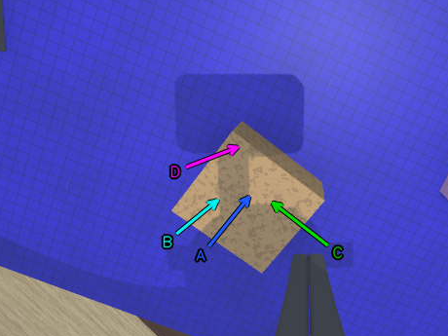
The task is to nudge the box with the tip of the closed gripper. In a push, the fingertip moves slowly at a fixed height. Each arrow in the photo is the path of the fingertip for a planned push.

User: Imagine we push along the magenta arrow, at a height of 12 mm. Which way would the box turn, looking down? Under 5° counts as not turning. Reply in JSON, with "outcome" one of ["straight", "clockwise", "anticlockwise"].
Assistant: {"outcome": "clockwise"}
